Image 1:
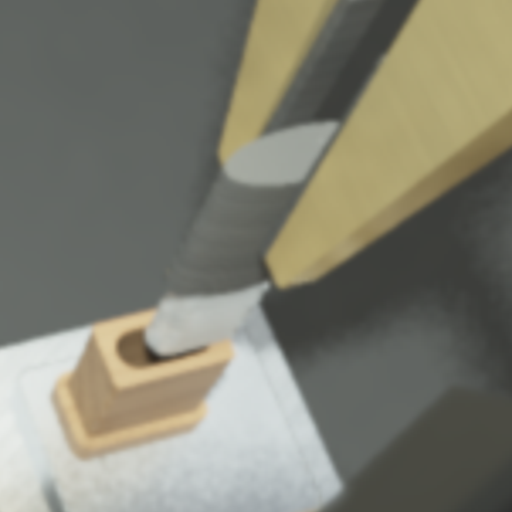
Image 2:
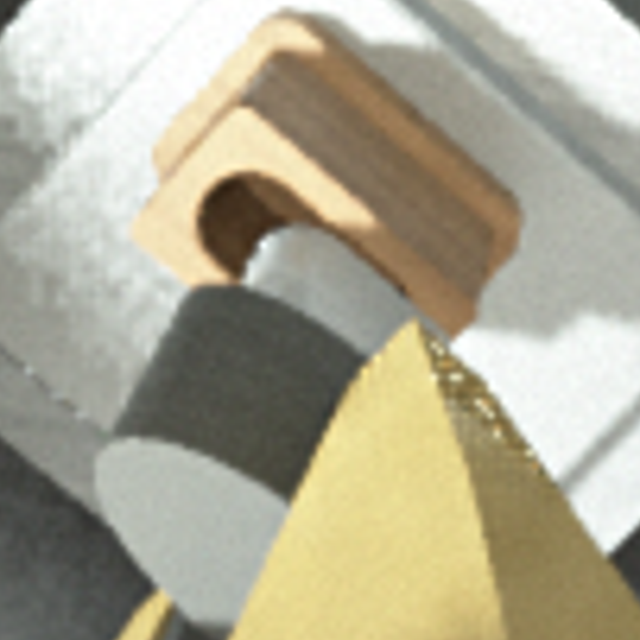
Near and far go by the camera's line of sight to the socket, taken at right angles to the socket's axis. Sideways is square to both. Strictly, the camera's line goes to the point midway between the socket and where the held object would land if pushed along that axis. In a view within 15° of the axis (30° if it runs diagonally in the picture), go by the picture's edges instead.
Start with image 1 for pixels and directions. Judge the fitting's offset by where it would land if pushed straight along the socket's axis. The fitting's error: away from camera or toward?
Away from the camera.

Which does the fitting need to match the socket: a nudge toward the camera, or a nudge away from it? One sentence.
It needs a nudge toward the camera.

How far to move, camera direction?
3.7 mm toward the camera.

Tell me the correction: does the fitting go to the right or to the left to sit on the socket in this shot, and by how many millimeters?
To the left, 2.9 millimeters

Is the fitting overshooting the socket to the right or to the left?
right
